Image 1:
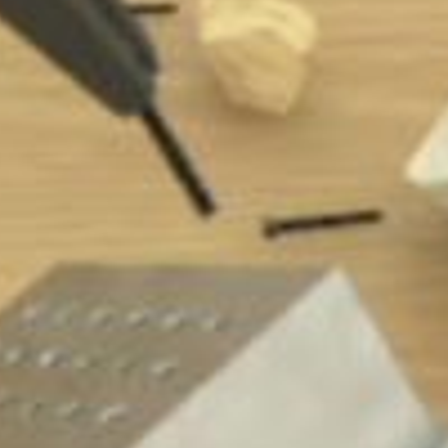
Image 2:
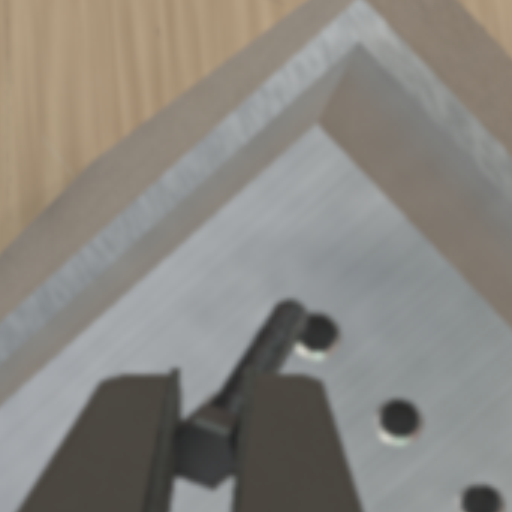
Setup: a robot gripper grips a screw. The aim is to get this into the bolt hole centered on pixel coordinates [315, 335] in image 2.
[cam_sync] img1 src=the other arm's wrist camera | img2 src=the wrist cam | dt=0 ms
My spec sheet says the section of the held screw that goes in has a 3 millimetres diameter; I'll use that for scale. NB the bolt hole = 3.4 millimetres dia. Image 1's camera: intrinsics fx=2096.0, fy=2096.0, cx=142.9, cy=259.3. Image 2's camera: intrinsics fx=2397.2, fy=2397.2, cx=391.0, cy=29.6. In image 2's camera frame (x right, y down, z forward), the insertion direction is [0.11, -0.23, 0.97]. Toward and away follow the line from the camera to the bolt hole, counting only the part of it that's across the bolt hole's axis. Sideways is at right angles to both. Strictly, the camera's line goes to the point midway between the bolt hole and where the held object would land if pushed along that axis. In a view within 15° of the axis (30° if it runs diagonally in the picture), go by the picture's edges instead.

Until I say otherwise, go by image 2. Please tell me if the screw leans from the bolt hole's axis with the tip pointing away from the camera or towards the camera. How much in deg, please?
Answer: Towards, 3 deg
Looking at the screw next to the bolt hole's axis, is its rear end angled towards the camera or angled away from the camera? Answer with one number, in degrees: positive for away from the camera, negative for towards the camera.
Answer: 3
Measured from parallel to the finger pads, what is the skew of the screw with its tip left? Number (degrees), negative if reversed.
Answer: -11
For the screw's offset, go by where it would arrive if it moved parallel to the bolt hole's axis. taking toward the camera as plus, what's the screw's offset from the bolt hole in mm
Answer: +6.5 mm
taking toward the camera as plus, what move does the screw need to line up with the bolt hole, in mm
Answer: -6.5 mm
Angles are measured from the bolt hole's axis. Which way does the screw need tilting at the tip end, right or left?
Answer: Left
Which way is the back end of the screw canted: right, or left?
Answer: It's canted left.
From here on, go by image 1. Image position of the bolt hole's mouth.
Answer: [218, 323]
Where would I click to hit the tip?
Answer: [210, 214]
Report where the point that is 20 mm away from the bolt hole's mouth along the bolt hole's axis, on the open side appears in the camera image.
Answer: [141, 200]
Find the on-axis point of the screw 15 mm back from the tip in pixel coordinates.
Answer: [150, 116]
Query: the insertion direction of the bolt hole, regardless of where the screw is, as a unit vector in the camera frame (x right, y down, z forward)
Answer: [0.51, 0.81, 0.30]
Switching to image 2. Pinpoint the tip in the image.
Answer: [291, 315]
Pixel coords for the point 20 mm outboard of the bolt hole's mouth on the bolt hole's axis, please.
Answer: [278, 431]
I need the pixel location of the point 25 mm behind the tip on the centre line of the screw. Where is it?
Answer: [202, 455]
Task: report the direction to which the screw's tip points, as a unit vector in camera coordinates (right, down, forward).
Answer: [0.19, -0.26, 0.95]
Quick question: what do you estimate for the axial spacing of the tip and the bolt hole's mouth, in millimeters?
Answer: 14.2 mm
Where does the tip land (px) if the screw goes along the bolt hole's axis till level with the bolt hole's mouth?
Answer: [317, 255]
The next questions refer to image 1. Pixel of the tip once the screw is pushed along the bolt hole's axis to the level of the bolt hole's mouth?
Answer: [263, 302]
